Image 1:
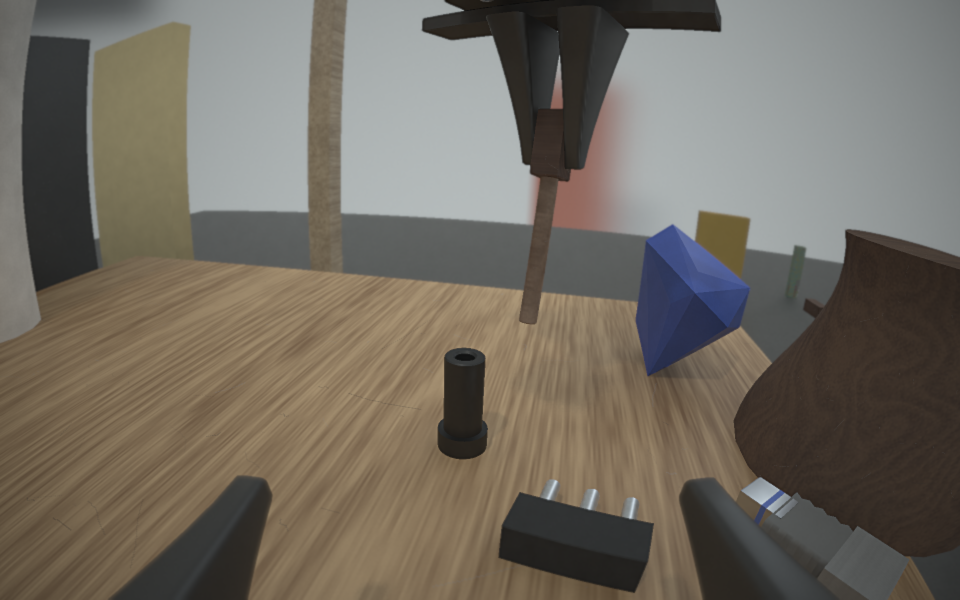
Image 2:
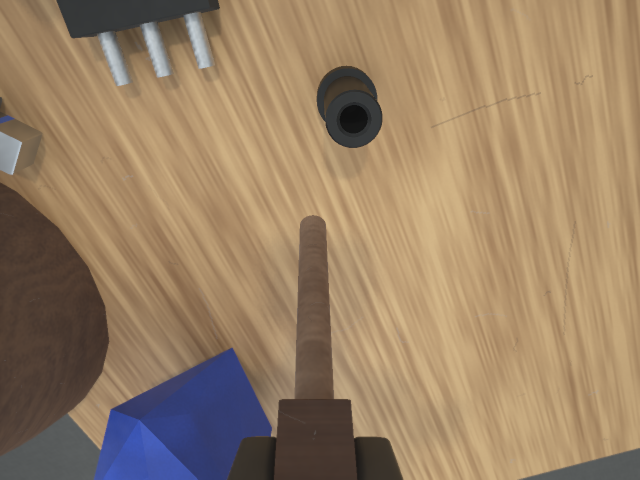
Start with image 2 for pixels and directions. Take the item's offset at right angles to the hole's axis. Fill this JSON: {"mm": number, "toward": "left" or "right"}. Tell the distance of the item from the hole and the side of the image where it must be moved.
{"mm": 11.9, "toward": "right"}

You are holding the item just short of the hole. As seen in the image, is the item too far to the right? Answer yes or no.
No

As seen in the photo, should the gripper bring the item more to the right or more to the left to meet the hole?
It should bring it more to the right.

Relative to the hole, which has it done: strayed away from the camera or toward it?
away

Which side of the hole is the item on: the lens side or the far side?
the far side

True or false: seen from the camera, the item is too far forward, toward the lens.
False

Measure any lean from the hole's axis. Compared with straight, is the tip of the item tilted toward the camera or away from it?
The tip is tilted 12° toward the camera.

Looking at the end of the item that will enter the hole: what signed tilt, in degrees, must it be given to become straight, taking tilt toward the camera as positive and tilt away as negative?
-12°
